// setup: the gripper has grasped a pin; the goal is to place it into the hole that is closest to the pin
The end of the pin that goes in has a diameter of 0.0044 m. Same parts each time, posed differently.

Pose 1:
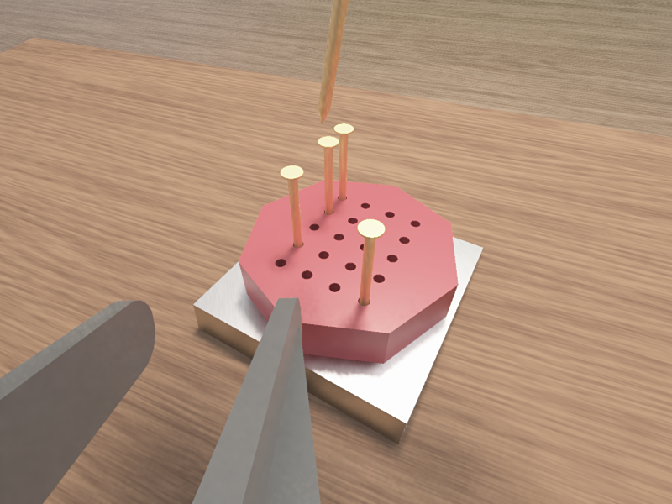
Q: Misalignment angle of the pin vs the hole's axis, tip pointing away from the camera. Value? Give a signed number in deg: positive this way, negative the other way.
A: +8
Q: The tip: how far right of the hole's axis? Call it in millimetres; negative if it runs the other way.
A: +0.5
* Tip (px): (321,123)

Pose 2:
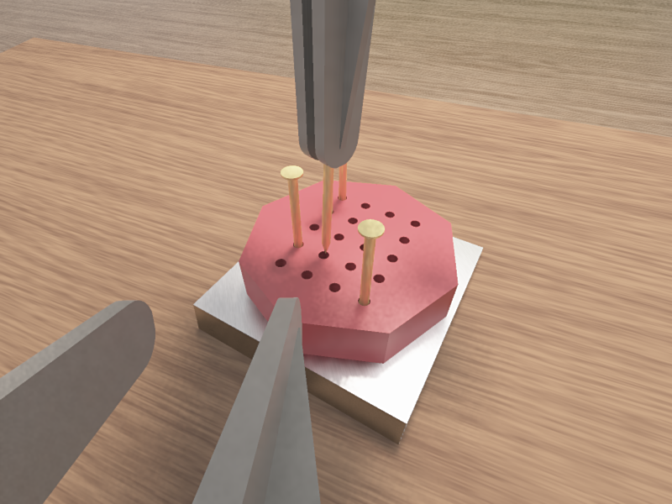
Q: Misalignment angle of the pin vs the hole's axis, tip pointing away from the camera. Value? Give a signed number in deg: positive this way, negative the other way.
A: -5
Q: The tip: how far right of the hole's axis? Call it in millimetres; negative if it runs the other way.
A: +1.0
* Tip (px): (325,252)
